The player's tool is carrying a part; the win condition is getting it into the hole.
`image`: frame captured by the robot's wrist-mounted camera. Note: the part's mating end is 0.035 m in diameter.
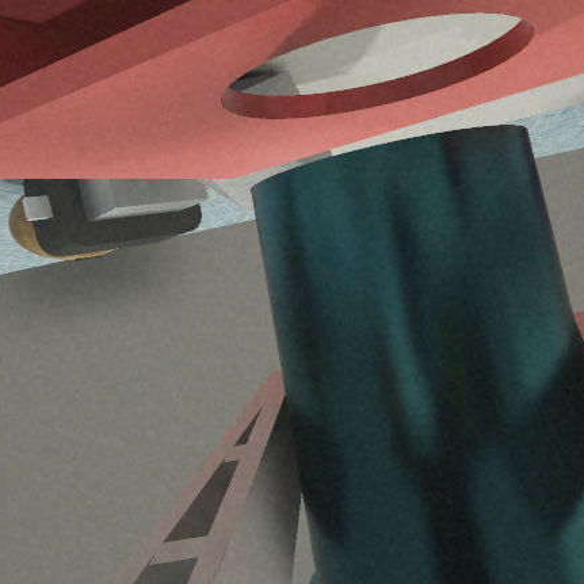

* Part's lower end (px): (388, 163)
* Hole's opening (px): (377, 74)
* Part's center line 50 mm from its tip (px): (466, 537)
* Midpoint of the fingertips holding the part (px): (435, 363)
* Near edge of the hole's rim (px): (368, 27)
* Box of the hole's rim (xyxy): [220, 13, 532, 118]
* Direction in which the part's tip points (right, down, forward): [-0.21, -0.97, -0.11]
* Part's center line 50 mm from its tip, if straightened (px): (466, 537)
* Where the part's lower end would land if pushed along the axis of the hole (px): (369, 71)
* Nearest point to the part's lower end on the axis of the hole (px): (395, 164)
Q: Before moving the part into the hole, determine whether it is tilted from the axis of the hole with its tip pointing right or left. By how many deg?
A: 0°
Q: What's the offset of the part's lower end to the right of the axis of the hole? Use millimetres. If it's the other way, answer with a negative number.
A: -1
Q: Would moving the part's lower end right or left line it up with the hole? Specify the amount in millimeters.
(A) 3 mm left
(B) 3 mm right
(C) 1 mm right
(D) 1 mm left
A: C
